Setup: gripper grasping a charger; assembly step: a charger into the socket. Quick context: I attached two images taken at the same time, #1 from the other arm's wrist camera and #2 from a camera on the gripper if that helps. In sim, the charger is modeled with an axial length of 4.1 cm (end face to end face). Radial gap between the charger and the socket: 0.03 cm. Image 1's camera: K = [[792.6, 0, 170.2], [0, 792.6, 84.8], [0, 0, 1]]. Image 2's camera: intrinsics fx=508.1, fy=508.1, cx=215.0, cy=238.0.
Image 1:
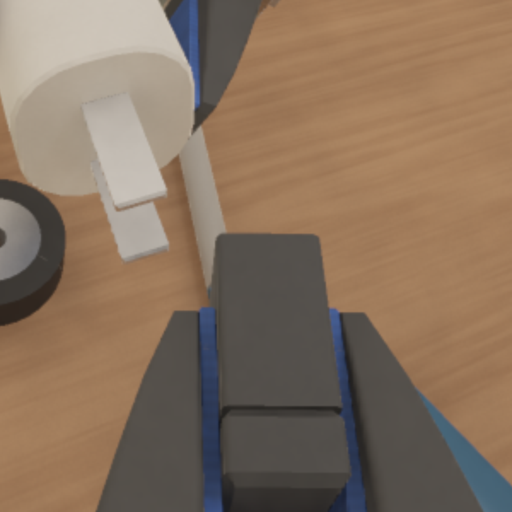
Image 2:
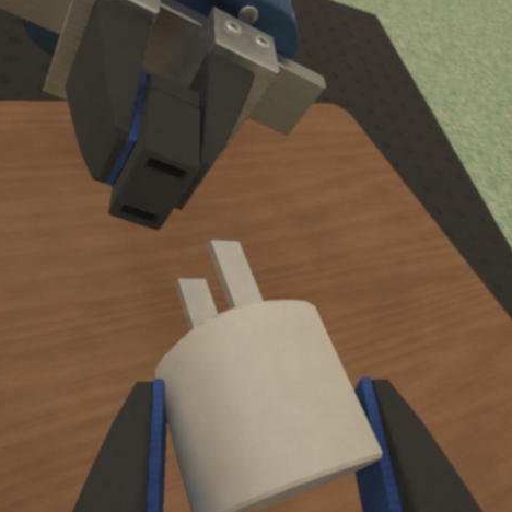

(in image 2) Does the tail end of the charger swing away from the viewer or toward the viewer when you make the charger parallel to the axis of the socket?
toward

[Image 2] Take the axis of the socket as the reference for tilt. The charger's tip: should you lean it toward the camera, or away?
away

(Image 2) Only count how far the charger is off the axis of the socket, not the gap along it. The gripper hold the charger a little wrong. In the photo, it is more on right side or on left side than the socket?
Right side

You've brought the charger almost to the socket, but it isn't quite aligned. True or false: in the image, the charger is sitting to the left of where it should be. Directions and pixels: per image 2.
False

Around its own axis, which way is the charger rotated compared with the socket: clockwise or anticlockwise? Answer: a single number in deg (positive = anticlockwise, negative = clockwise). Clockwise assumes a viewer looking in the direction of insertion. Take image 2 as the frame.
-2

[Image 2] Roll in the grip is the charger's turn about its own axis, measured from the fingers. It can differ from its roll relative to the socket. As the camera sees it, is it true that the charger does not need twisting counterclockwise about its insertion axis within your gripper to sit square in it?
No

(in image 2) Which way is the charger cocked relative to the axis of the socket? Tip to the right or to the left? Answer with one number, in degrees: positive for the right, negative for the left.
-17

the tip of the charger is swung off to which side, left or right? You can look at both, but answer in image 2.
left

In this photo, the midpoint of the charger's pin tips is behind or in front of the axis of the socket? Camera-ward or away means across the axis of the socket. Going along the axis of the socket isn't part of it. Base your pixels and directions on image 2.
behind

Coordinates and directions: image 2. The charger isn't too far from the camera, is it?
Yes, it is.

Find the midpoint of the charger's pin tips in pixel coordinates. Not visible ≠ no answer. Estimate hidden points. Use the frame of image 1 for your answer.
(144, 231)

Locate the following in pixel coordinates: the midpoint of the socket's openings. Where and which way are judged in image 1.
(259, 274)

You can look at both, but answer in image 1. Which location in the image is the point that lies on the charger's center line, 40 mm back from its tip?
(66, 16)

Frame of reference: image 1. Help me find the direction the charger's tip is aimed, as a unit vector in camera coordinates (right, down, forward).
[0.32, 0.71, -0.62]

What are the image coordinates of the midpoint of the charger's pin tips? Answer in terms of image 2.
(205, 261)

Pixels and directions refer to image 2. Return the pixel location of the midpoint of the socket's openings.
(152, 193)

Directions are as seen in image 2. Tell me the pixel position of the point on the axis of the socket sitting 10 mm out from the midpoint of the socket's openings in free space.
(148, 234)

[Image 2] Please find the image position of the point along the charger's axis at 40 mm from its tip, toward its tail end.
(285, 485)

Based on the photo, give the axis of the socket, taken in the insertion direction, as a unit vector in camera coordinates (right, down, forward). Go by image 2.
[-0.02, -0.75, 0.66]

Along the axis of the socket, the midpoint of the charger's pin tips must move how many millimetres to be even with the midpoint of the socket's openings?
8.0 mm

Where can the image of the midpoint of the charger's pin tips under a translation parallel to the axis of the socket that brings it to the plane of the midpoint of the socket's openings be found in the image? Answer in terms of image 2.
(204, 229)

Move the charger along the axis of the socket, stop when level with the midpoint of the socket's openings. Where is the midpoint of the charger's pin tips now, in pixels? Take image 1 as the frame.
(142, 291)

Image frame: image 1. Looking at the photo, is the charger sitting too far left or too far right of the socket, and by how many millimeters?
Too far left, 13.3 mm

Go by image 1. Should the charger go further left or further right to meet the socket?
right
